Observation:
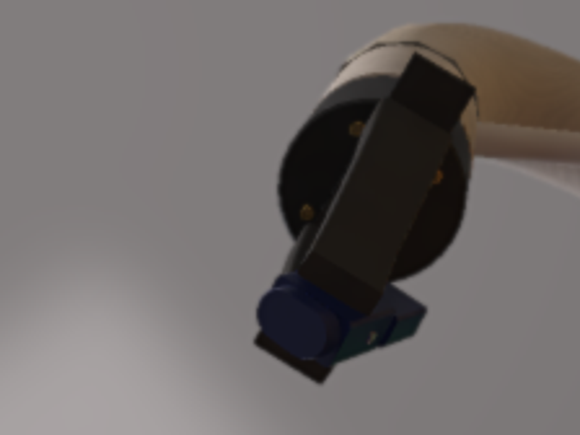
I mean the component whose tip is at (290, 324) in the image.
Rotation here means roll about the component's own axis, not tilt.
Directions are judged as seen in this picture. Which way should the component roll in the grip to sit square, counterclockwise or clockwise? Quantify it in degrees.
6° clockwise
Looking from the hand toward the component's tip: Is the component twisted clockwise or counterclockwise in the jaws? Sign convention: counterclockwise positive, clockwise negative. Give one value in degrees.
-6
